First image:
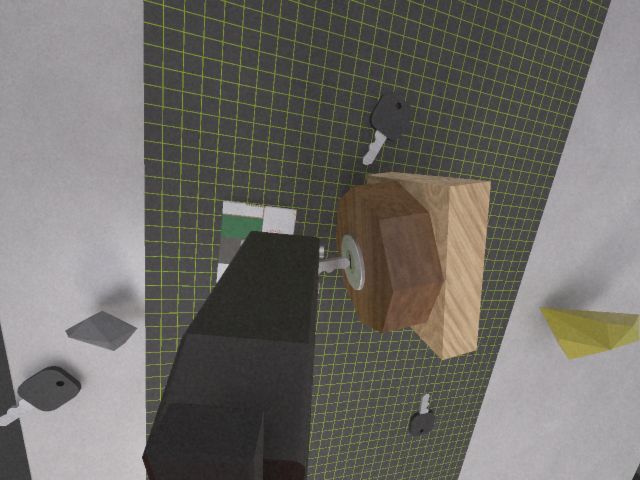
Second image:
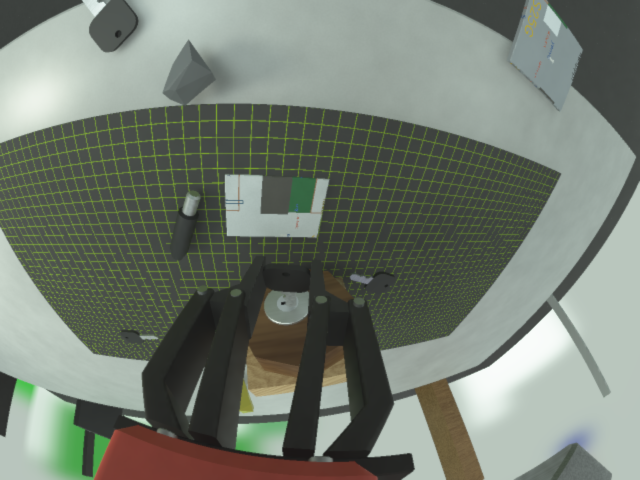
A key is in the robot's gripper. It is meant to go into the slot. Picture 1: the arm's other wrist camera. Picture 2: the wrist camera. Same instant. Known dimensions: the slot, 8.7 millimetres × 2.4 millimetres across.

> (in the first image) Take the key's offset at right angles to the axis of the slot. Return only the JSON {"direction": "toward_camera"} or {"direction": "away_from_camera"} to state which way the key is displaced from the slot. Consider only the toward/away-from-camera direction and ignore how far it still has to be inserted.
{"direction": "toward_camera"}
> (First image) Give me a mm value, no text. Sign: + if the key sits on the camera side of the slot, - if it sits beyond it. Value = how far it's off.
4.4
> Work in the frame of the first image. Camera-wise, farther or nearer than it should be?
Nearer
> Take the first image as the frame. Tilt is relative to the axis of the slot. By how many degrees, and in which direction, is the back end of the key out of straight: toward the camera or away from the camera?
12°, toward the camera
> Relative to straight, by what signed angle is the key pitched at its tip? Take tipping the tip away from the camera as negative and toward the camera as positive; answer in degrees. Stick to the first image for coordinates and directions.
-12°
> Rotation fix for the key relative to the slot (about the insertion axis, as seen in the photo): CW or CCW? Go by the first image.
CCW
